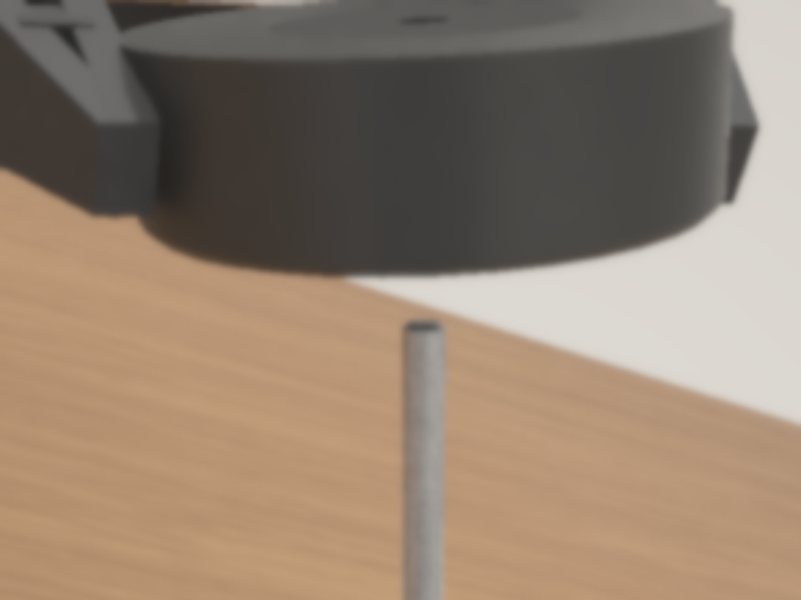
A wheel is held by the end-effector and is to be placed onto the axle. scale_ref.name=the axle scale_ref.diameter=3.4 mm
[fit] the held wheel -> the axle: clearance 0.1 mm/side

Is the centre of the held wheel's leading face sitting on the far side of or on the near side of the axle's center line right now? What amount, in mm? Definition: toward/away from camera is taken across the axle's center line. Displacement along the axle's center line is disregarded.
Near side, 2 mm
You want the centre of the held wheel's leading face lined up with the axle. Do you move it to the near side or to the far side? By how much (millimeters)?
Far side, 2 mm
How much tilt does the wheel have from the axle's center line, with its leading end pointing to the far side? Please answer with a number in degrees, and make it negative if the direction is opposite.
5
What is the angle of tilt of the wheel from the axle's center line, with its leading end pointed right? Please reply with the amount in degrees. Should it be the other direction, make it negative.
3
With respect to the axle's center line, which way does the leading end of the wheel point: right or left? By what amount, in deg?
Right, 3°
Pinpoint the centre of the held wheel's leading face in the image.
[431, 208]
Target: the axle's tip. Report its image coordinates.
[423, 322]
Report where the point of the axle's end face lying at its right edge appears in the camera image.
[440, 322]
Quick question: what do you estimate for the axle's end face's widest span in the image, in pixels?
32 px
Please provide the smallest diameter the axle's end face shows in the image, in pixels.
6 px
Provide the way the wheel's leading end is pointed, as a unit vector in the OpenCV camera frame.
[0.04, 0.88, 0.48]
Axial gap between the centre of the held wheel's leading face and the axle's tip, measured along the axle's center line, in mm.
9 mm
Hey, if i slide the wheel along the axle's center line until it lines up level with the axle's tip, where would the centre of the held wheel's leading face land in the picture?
[430, 326]
